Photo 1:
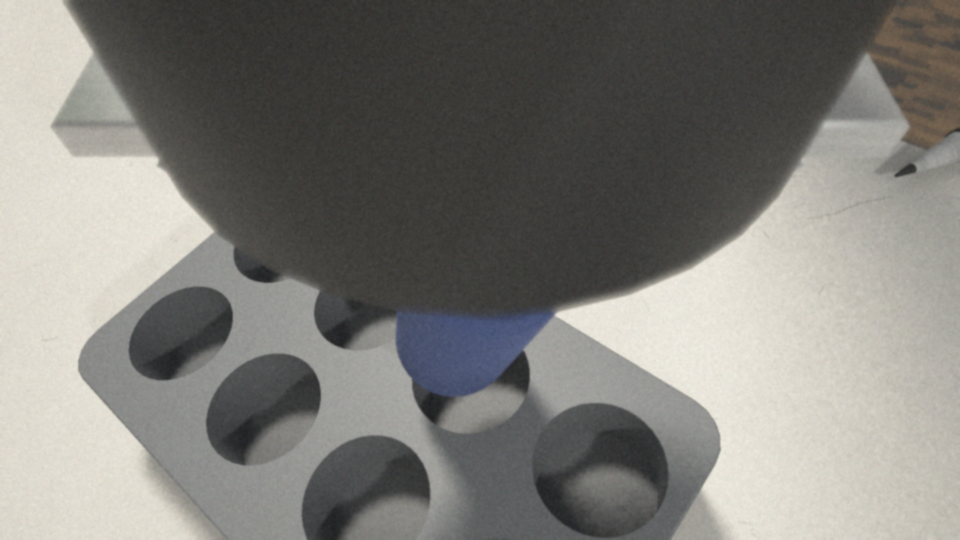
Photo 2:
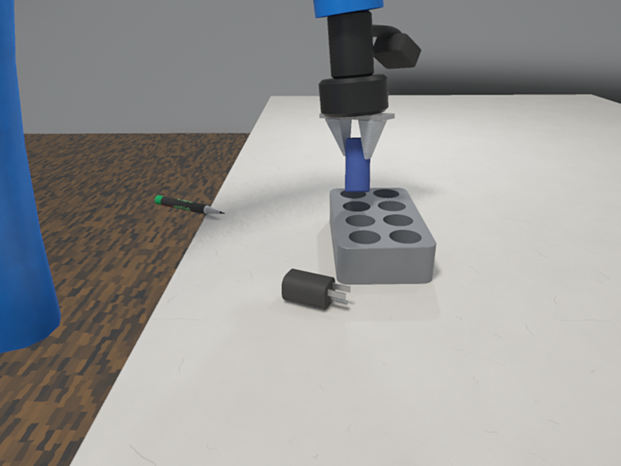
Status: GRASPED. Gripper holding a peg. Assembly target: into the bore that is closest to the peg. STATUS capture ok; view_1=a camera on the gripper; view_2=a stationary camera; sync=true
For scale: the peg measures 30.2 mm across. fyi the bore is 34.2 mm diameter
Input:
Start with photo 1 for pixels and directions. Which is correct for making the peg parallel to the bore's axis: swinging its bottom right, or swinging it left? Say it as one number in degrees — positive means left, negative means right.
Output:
-10
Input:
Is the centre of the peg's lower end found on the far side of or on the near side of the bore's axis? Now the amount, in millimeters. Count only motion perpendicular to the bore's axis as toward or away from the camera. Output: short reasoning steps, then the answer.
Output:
Photo 1: bottom at (453, 339), bore at (470, 375)
Photo 2: bottom at (357, 192), bore at (356, 206)
Let g be the gap along the axis, d the offset away from photo 1's camera, and s the offset to the right in photo 1
s ≈ -1.3 mm
In photo 1 it looks 10.1 mm out along the axis: 0.44 g + 0.9 d + 0.01 s = 10.1
In photo 2 it looks 16.9 mm out along the axis: 0.93 g - 0.34 d + 0.17 s = 16.9
Solving: g = 19.1 mm, d = 1.9 mm
Answer: far side, 1.9 mm
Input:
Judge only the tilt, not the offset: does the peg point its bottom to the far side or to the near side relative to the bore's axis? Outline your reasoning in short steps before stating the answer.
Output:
Bottom at (453, 339)
20 mm back along its center line: (462, 318)
If it were straight, that would be at (439, 299)
The difference has a component of 22.0 px to the near side
At about 3.63 px/mm, that's 22.0 / 3.63 = 6.1 mm
Its top leans asin(6.1 / 20) = 18° that way, so its bottom points to the far side
Answer: far side
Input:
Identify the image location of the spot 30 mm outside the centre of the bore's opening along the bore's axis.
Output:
(453, 323)
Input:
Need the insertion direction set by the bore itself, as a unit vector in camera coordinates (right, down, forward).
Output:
[0.12, 0.56, 0.82]
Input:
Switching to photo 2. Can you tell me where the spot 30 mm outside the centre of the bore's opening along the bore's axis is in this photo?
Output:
(357, 183)
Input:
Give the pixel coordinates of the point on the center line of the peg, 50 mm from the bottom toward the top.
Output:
(357, 150)
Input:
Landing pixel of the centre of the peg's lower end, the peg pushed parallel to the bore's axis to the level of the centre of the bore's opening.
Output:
(356, 207)
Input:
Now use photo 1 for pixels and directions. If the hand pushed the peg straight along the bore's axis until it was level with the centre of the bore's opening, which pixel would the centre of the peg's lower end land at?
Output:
(464, 370)
